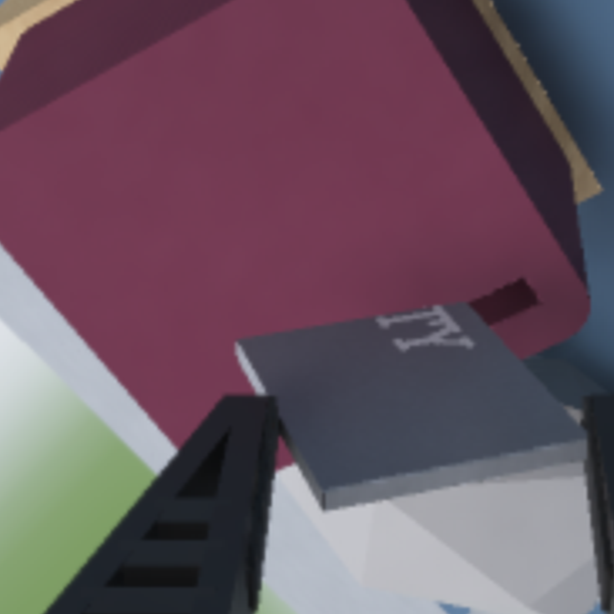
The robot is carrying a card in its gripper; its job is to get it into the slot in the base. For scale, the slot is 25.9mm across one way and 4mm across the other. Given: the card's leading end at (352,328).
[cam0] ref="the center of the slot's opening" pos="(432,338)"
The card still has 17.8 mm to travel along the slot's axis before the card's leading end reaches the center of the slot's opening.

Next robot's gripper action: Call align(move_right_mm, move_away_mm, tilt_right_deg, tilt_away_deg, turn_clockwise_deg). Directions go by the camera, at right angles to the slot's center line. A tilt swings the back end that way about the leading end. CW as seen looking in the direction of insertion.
align(8.6, 13.4, -18, 12, -30)
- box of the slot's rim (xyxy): [328, 278, 540, 394]
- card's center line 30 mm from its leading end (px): (453,464)
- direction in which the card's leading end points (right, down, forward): [-0.32, -0.39, 0.86]
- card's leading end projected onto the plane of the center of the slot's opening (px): (359,235)
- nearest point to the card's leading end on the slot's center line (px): (433,434)
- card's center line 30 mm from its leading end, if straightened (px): (339,528)
